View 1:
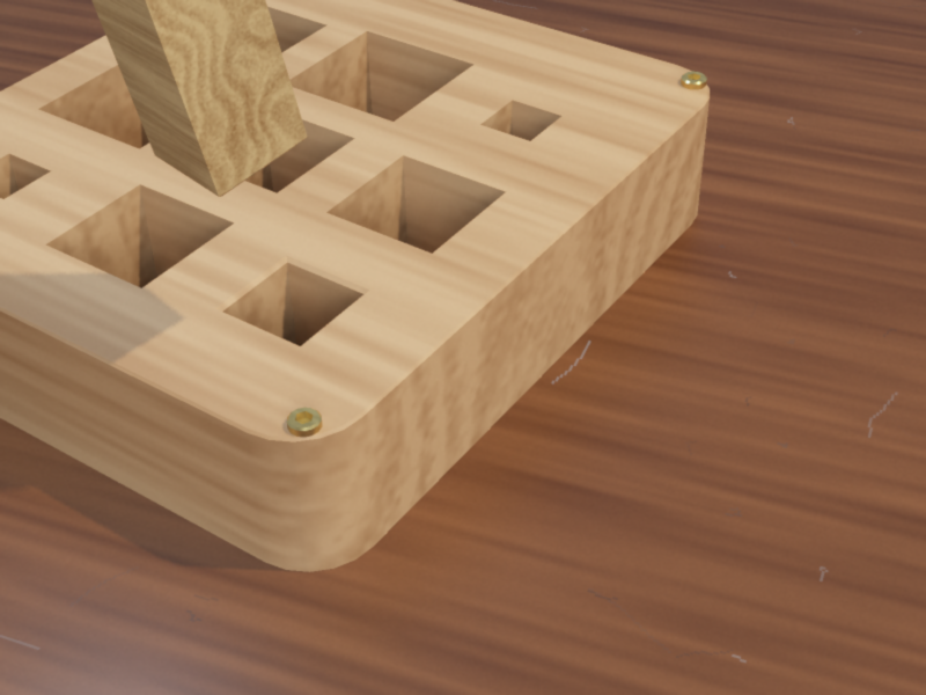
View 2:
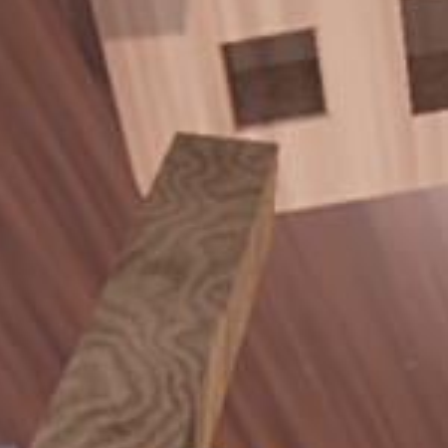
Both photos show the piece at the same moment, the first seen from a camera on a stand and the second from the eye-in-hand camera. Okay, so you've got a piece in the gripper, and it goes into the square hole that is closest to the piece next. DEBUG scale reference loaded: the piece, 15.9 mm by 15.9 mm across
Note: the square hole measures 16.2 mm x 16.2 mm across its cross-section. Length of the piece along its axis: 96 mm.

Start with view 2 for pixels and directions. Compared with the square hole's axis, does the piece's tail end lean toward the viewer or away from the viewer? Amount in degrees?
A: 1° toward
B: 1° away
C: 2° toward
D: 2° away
C

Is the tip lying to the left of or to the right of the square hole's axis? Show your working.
Tip at (225, 181), square hole at (274, 80)
Gap along the axis ≈ 32.1 mm
Pushed straight in, it lands at (222, 89)
Its miss has a component of 52.2 px to the left
Scale that way ≈ 5.8 px/mm
Offset = 52.2 / 5.8 = 9.0 mm
Final answer: left

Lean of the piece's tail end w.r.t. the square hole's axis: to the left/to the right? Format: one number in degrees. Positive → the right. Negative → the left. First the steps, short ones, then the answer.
Tip at (225, 181)
50 mm back along its center line: (158, 362)
If it were straight, that would be at (232, 375)
The difference has a component of 72.6 px to the left
At about 7.84 px/mm, that's 72.6 / 7.84 = 9.3 mm
Its tail end leans asin(9.3 / 50) = 11° that way, so its tip points to the right
Final answer: -11

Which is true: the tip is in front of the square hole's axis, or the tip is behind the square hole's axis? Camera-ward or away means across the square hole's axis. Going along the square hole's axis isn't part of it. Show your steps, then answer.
View 2: tip at (225, 181), square hole at (274, 80)
View 1: tip at (232, 151), square hole at (293, 299)
Let g be the gap along the axis, d the offset away from view 2's camera, and s the offset to the right in view 2
s ≈ -9.0 mm
In view 2 it looks 14.3 mm out along the axis: 0.43 g + 0.9 d + 0.04 s = 14.3
In view 1 it looks 21.9 mm out along the axis: 0.8 g - 0.45 d + 0.39 s = 21.9
Solving: g = 32.3 mm, d = 0.9 mm
Final answer: behind

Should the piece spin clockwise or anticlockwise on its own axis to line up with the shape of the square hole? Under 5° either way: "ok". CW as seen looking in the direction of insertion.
anticlockwise

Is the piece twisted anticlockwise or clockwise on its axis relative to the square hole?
clockwise
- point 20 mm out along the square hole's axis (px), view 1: (281, 193)
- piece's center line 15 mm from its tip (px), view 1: (201, 63)
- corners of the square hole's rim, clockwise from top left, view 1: (221, 308), (287, 258), (363, 290), (299, 343)
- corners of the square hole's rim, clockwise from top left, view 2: (220, 45), (314, 28), (327, 114), (236, 130)
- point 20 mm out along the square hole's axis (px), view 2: (280, 134)
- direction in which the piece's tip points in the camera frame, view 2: [0.20, -0.58, 0.79]
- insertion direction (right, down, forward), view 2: [0.01, -0.61, 0.79]
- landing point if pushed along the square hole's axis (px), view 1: (256, 328)

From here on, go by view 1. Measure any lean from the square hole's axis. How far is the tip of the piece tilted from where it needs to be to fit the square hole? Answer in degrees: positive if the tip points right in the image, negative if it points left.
+10°
